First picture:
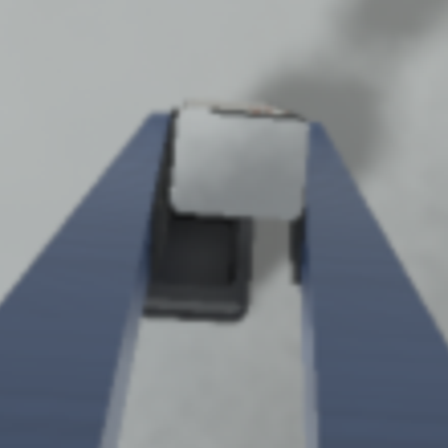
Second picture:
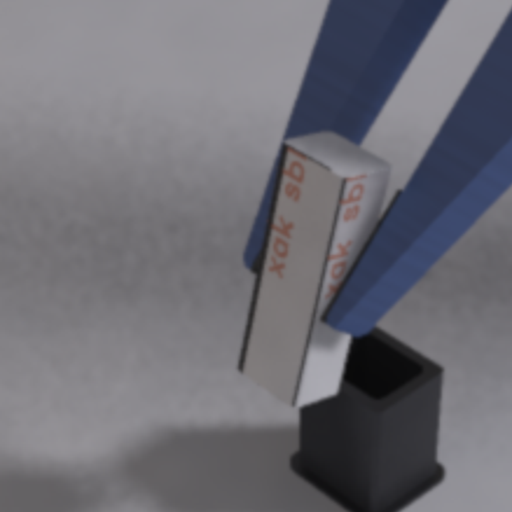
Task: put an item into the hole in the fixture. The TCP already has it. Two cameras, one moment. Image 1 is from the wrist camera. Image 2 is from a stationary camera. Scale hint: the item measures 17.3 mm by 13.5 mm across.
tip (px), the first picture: (228, 139)
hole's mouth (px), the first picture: (186, 241)
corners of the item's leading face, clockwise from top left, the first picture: (183, 97), (279, 105), (273, 181), (176, 174)
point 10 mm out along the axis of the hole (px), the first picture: (187, 234)
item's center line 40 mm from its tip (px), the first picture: (237, 157)
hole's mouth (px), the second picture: (370, 364)
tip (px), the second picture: (287, 379)
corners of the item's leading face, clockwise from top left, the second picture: (233, 367), (281, 351), (340, 392), (292, 409)
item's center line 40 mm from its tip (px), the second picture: (327, 198)
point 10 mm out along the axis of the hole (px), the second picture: (371, 326)
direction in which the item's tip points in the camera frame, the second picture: [-0.13, 0.83, 0.55]
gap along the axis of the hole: 3.0 mm
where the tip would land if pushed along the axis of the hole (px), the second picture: (287, 390)
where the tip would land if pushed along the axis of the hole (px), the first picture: (227, 143)
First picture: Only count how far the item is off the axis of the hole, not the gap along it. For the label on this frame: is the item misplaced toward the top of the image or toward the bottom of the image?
Top
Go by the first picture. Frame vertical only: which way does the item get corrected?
Toward the bottom
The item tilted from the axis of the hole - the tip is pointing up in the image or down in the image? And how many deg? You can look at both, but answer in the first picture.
up, 15°
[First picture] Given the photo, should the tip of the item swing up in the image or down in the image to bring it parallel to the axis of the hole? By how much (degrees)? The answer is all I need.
down, 15°
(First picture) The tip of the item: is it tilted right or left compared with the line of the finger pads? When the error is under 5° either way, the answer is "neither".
neither
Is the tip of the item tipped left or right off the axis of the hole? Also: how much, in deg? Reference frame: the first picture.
right, 1°
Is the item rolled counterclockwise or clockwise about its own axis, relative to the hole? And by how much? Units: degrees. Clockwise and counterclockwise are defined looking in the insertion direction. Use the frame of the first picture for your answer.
0°
